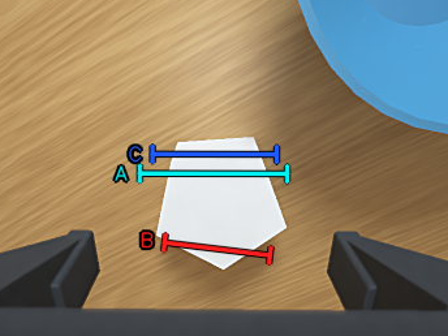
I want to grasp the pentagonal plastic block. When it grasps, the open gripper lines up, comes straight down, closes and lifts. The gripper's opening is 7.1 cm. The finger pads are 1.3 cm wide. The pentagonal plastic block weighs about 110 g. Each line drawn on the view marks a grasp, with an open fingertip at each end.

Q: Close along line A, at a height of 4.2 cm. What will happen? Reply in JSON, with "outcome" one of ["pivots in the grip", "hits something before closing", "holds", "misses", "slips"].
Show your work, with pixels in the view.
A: Open fingertips: (139, 173) and (287, 173)
Way in: clear.
Between the pads: nothing. They close 0.8 cm short of it.
Answer: {"outcome": "misses"}
